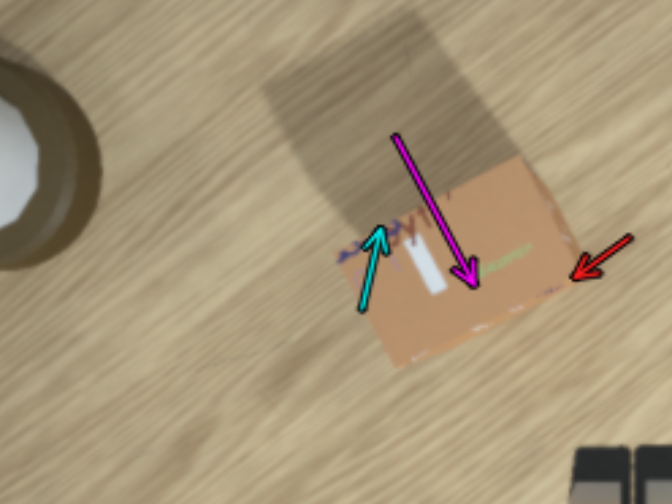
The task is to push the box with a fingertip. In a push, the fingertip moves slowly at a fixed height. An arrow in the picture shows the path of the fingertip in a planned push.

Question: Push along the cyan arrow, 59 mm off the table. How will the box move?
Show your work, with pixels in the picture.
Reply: The push goes from (362, 309) to (380, 228).
In the picture, it goes mostly up.
The center of mass is at (483, 265).
The push's line passes left of the center of mass.
Pushing up, left of the center of mass, turns it clockwise.
Answer: It slides, and turns clockwise by about 25° (seen from above).
